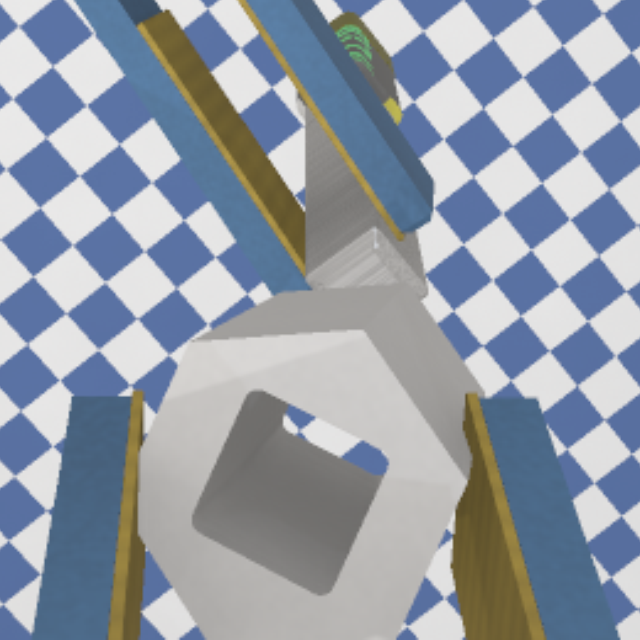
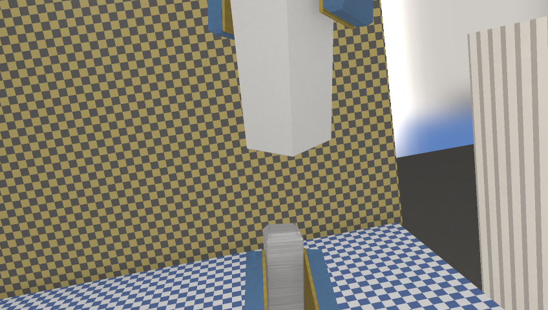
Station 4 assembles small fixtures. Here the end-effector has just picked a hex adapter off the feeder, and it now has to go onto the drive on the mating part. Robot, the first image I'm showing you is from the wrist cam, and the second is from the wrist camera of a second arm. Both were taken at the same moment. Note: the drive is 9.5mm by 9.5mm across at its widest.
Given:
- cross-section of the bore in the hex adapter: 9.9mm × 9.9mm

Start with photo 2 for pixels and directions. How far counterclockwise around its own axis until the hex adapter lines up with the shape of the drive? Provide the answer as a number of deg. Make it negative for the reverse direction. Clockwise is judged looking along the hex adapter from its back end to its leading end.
-29
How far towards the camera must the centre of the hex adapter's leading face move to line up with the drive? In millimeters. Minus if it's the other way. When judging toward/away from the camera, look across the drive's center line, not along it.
-2.0
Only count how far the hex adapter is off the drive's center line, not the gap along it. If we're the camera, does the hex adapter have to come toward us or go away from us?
away from us
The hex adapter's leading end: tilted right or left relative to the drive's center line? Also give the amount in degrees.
right, 2°
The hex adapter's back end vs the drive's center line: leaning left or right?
left
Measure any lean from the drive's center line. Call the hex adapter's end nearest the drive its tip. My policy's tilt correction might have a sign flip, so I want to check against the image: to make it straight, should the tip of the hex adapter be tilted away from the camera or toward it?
The tip should be tilted toward the camera.
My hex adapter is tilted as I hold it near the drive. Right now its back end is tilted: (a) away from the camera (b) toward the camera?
b
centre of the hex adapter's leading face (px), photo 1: (354,400)
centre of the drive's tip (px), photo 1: (367,292)
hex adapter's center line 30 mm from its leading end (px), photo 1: (300,475)
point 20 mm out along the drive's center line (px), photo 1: (377,384)
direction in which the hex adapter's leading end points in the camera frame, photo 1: [0.17, 0.07, 0.98]
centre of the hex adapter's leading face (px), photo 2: (286,133)
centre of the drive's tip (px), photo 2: (282,228)
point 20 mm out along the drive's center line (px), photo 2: (280,151)
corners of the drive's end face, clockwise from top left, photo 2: (266,223), (294,221), (300,232), (268,234)
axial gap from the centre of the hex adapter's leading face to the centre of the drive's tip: 24.9 mm
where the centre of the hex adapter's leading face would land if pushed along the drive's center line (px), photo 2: (287,230)
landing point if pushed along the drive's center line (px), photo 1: (346,282)
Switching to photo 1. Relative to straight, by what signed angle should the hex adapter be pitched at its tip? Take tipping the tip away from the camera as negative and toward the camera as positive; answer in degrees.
+20°
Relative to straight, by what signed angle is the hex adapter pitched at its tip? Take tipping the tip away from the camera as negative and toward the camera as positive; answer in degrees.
-20°
